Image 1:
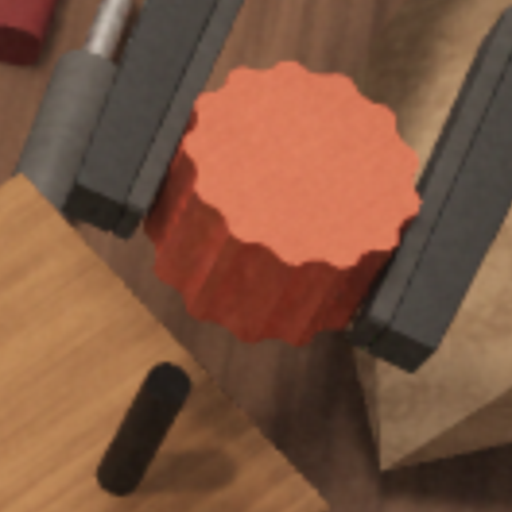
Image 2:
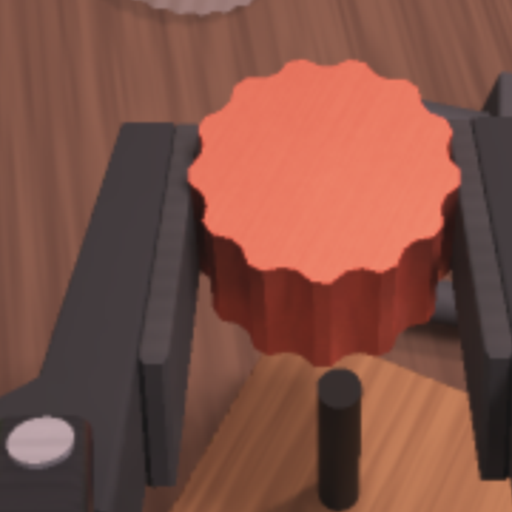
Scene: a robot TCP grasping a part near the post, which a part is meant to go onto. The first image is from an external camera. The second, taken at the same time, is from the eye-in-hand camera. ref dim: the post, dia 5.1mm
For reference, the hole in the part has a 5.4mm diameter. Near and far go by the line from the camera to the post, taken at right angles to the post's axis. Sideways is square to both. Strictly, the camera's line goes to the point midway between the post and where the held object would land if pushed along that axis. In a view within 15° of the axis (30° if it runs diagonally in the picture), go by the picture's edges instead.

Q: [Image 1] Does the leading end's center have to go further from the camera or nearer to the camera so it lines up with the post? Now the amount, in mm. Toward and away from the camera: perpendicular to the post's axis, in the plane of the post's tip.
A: nearer, 2.6 mm
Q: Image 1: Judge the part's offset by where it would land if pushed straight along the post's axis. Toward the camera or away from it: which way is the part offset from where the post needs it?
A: Away
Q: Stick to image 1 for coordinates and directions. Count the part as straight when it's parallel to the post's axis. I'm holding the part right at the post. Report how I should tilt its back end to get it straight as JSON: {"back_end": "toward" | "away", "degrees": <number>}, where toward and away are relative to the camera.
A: {"back_end": "toward", "degrees": 4.5}
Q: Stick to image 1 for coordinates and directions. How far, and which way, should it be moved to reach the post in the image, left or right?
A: 1.4 mm left
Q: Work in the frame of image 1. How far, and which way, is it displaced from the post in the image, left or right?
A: 1.4 mm right
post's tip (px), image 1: (168, 383)
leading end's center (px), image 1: (259, 244)
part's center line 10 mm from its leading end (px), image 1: (289, 190)
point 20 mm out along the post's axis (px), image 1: (216, 295)
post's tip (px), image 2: (339, 387)
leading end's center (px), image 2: (325, 251)
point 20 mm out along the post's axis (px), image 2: (340, 280)
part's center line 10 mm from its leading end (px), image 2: (324, 193)
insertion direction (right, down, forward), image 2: [0.00, 0.76, 0.65]
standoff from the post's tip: 28.1 mm
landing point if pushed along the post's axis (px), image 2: (325, 407)
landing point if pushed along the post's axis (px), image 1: (189, 371)
